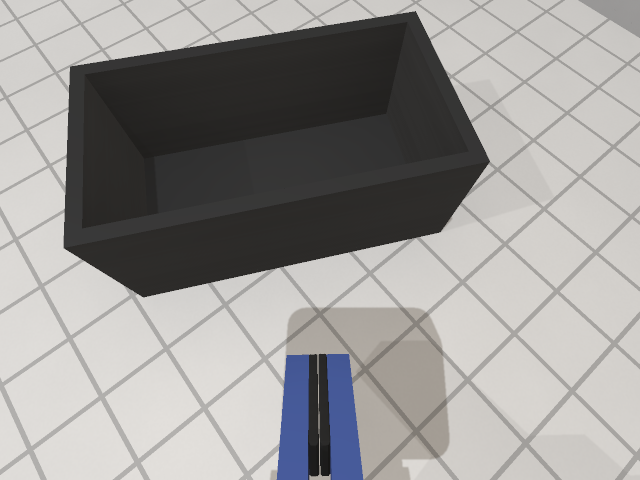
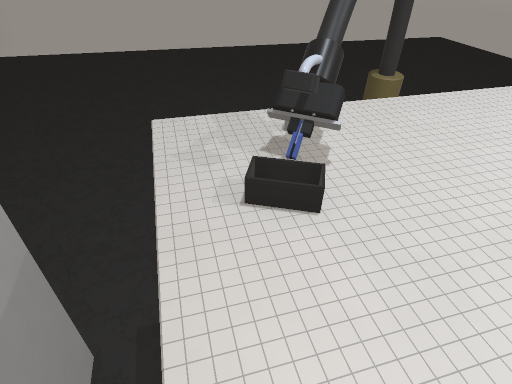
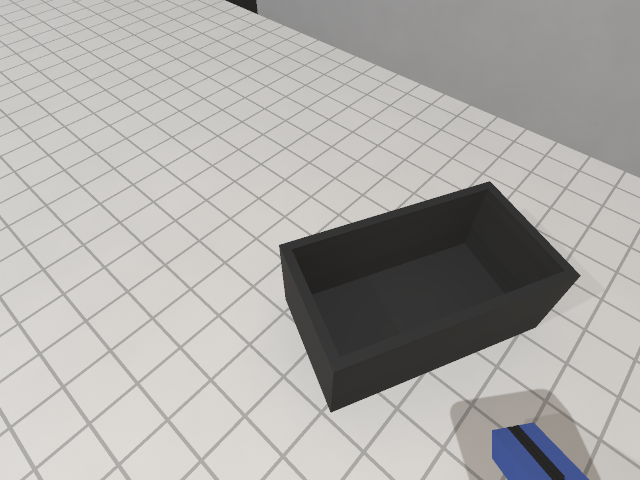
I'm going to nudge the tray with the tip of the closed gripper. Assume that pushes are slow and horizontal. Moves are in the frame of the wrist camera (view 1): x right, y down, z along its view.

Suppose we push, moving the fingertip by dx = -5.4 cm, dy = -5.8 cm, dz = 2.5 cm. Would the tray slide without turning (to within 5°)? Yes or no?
No

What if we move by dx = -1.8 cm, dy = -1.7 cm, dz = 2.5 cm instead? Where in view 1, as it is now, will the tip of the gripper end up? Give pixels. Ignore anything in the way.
(259, 287)

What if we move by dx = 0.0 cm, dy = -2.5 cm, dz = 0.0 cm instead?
(318, 266)

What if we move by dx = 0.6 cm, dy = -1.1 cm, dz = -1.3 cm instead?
(348, 338)
